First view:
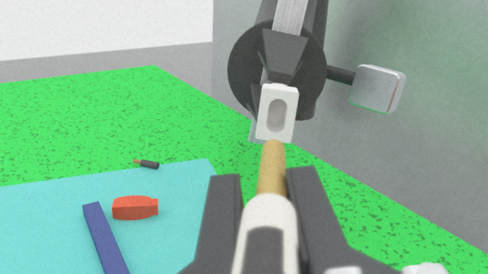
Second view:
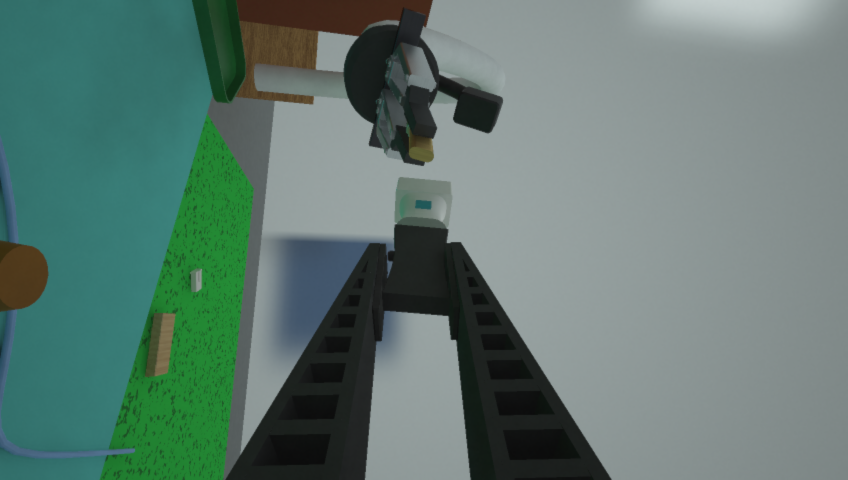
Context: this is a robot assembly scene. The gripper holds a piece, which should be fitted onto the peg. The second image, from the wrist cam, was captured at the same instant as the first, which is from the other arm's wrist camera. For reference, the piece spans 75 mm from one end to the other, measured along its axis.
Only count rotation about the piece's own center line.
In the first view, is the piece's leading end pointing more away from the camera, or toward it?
toward
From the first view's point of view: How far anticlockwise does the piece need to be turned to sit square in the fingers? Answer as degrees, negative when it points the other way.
-5
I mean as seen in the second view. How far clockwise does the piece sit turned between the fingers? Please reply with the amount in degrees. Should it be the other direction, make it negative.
5
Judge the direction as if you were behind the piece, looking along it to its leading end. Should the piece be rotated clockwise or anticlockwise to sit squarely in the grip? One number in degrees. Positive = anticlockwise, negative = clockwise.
5
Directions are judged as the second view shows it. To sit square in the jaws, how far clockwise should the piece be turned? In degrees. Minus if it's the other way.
-5
